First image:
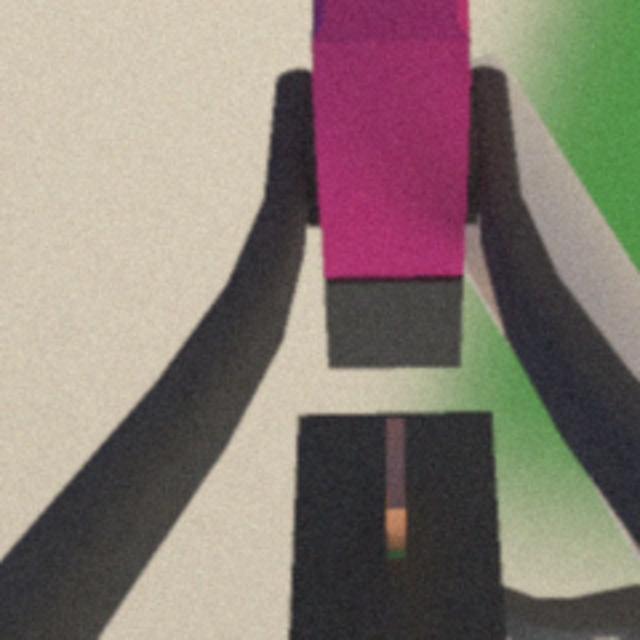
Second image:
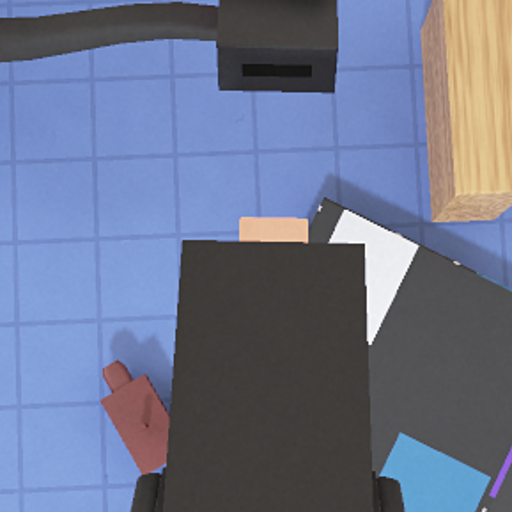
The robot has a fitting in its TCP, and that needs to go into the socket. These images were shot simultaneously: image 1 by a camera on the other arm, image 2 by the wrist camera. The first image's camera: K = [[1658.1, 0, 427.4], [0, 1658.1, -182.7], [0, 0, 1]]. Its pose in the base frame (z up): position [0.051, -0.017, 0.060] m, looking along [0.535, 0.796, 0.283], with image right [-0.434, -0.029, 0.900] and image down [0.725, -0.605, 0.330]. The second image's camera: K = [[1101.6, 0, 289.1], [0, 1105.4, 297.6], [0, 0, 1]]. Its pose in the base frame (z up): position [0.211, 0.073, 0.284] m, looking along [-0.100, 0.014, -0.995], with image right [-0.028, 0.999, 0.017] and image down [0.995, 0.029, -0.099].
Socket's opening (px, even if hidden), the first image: (393, 273)
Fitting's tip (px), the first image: (395, 462)
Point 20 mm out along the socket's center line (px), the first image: (395, 407)
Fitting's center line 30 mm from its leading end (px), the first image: (397, 616)
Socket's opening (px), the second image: (276, 70)
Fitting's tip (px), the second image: (274, 221)
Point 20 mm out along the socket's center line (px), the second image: (275, 169)
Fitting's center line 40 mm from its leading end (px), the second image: (269, 476)
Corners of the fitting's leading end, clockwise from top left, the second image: (241, 217), (306, 218), (306, 224), (241, 223)
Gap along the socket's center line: 29.4 mm
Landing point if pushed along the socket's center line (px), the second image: (276, 70)
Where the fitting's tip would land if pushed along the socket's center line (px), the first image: (393, 273)
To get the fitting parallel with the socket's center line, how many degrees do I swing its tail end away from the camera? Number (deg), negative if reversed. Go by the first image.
0
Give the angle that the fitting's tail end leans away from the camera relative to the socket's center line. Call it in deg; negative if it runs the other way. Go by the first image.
0
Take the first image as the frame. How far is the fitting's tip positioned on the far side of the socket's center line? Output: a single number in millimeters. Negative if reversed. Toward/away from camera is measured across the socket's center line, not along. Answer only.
0.0
